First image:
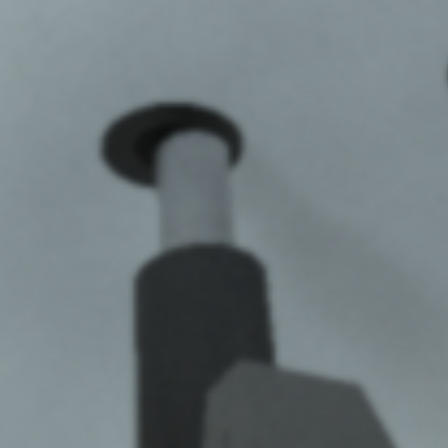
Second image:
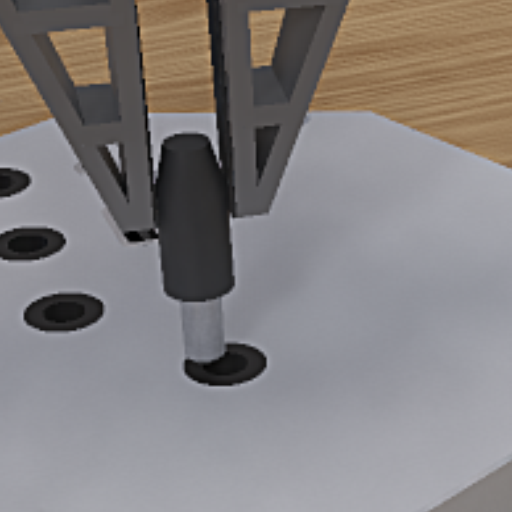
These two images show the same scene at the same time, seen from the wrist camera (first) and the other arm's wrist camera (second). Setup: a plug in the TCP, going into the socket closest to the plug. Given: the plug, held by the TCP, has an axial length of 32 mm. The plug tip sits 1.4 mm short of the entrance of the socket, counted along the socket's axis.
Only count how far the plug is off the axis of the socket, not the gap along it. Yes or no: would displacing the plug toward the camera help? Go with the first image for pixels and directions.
No

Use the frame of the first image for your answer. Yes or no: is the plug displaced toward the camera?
Yes

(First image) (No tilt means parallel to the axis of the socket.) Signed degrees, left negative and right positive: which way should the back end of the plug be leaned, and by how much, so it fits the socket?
-1.9°
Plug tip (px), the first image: [192, 145]
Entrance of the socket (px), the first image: [172, 147]
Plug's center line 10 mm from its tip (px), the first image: [199, 268]
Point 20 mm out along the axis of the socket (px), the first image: [174, 410]
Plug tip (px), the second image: [205, 356]
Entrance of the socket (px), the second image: [225, 364]
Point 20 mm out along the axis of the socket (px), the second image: [217, 235]
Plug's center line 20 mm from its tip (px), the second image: [193, 225]
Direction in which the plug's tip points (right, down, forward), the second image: [0.00, 0.90, 0.44]
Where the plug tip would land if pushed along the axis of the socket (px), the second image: [206, 365]
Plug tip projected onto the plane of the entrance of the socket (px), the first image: [191, 130]
